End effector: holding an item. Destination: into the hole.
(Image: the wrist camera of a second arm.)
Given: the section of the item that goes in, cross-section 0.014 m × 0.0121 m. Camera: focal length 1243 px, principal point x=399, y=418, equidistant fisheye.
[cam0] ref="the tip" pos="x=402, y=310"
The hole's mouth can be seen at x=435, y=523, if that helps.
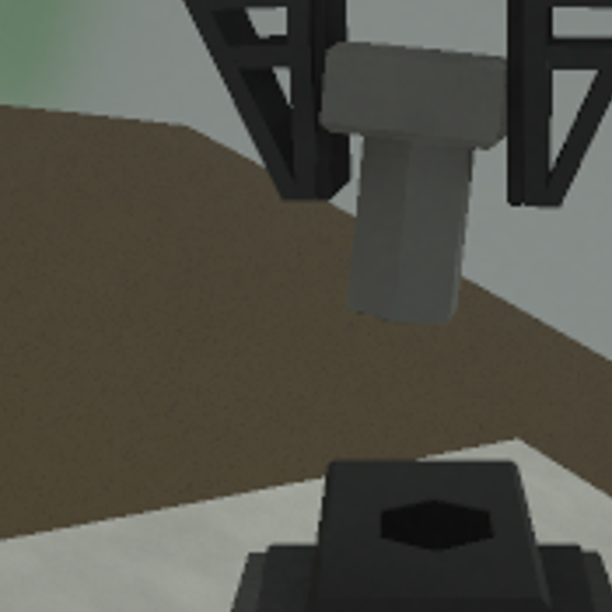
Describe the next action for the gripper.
Swing the item's tail end 5.7 deg to the left, pivoting on its tip. Roll it 9.9 deg anticlockwise, as seen from its tail end. Move the item 4.0 mm to the right and 9.0 mm toward the viewer. Then guide it straight in.
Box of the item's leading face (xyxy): [348, 298, 455, 323]
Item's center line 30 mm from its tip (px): x=428, y=58
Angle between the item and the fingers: 8.3 deg
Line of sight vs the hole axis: 66.1 deg
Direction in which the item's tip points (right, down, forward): [-0.10, 0.95, 0.31]
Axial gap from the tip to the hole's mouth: 23.6 mm
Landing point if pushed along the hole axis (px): x=402, y=494
